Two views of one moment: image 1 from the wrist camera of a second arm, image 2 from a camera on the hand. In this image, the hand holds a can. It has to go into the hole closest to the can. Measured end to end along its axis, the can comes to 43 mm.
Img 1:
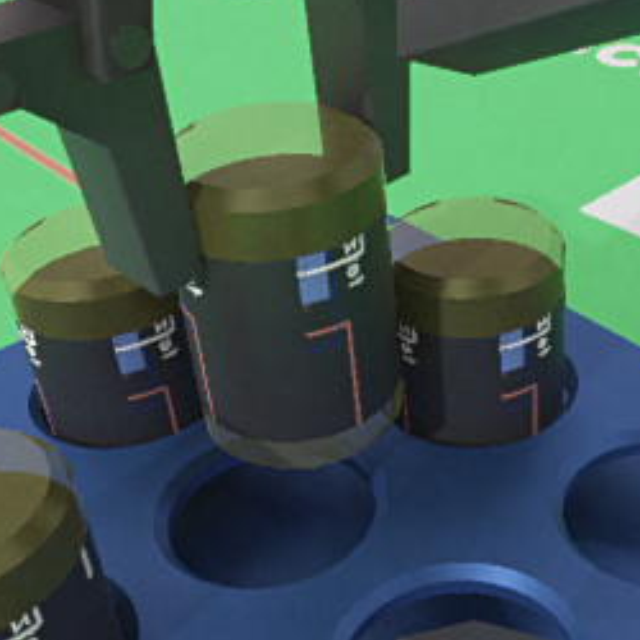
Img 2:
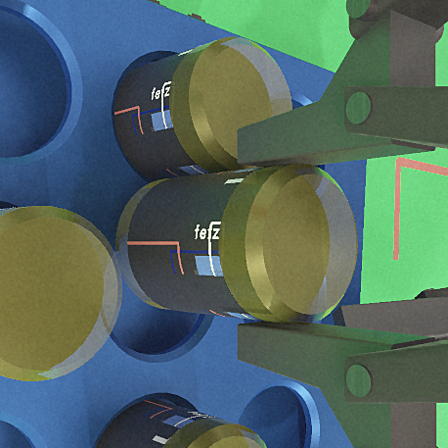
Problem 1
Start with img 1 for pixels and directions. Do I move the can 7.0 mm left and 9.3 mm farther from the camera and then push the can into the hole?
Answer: Not yet. That move goes the wrong way. Move the can 7.0 mm left and 9.3 mm closer to the camera. Then push it straight in.
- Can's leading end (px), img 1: [306, 412]
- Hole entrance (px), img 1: [271, 502]
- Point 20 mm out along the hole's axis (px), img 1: [250, 391]
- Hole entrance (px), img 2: [163, 291]
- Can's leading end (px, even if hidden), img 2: [168, 243]
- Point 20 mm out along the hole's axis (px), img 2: [217, 295]
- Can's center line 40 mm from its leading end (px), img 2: [299, 244]
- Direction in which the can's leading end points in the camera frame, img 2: [-0.72, 0.01, 0.70]
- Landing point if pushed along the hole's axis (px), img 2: [149, 243]
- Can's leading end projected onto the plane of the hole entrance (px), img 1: [312, 451]
